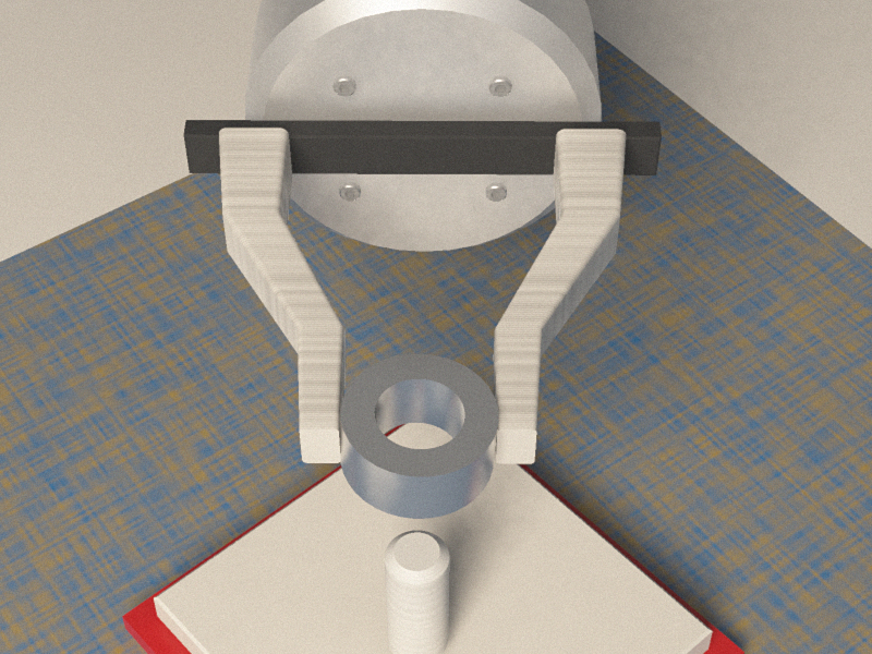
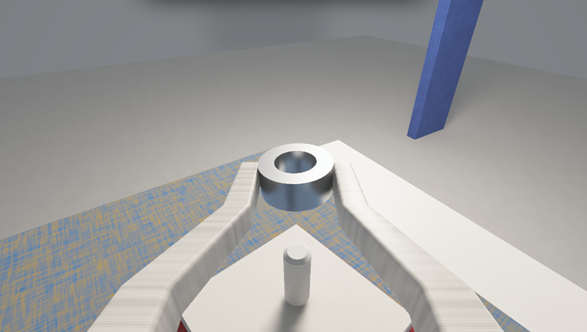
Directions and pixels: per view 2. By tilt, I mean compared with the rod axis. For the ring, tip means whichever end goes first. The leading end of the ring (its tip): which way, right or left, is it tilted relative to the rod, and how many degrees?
Right, 2.6°
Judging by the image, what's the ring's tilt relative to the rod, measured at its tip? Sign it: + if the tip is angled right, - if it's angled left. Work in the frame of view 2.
2.6°
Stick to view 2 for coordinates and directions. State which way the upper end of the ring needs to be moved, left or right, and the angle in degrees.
Right, 2.6 degrees
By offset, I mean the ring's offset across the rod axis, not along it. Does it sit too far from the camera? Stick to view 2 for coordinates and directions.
Yes.
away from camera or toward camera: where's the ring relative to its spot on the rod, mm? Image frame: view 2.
away from camera, 2.4 mm
